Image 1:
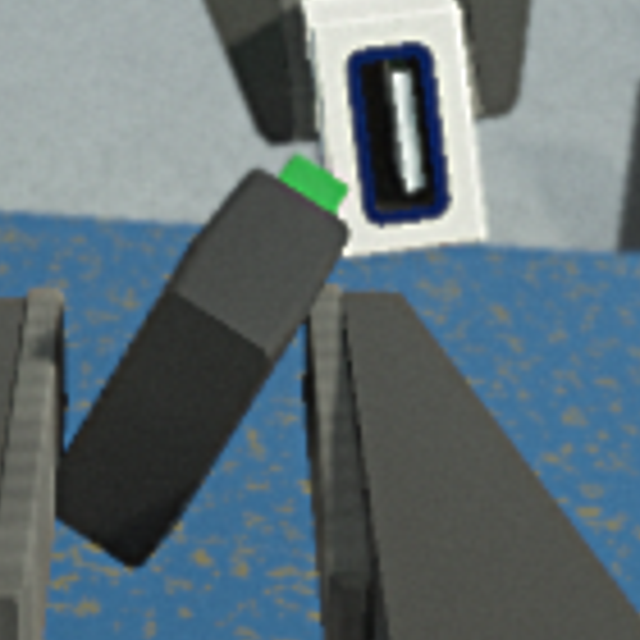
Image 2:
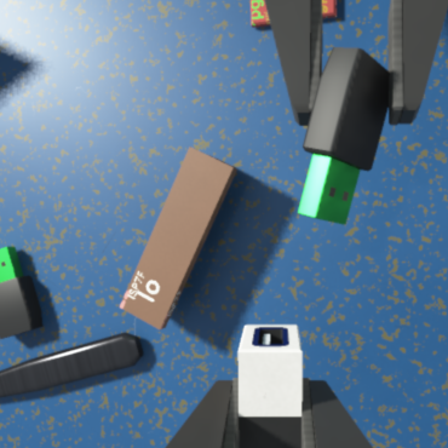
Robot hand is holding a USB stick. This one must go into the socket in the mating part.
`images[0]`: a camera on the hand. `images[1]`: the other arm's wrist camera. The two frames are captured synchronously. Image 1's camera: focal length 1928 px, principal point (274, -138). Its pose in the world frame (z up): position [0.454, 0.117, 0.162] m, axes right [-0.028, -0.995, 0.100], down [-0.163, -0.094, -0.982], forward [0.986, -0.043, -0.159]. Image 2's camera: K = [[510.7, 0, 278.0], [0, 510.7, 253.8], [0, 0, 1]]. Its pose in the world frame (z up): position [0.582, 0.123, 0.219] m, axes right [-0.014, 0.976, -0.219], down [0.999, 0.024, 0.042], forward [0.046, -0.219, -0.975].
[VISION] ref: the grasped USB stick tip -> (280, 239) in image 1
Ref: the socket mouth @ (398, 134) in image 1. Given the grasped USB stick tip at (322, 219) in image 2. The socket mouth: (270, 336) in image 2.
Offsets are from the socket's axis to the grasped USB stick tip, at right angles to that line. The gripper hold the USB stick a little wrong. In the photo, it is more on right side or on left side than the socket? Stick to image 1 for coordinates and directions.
Left side
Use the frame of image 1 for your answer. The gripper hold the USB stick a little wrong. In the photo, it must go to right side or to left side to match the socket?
Right side
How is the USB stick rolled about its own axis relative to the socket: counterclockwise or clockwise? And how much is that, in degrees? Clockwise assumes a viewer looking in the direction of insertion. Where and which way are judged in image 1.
37° clockwise
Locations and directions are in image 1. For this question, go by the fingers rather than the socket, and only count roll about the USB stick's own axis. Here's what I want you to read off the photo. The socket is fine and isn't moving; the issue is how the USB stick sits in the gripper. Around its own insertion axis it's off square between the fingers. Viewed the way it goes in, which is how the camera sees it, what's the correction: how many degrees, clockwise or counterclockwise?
30 degrees counterclockwise
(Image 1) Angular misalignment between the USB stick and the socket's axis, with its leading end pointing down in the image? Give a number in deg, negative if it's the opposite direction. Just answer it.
-2
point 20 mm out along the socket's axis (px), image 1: (426, 202)
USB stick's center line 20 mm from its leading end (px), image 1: (207, 348)
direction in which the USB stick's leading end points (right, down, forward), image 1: [0.21, -0.13, 0.97]
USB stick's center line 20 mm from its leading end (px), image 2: (348, 121)
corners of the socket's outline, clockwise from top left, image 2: (259, 328), (282, 328), (283, 344), (257, 344)
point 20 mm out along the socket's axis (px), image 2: (270, 240)
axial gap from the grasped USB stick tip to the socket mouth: 24.1 mm
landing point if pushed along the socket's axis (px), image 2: (321, 336)
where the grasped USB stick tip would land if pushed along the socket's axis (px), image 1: (269, 151)
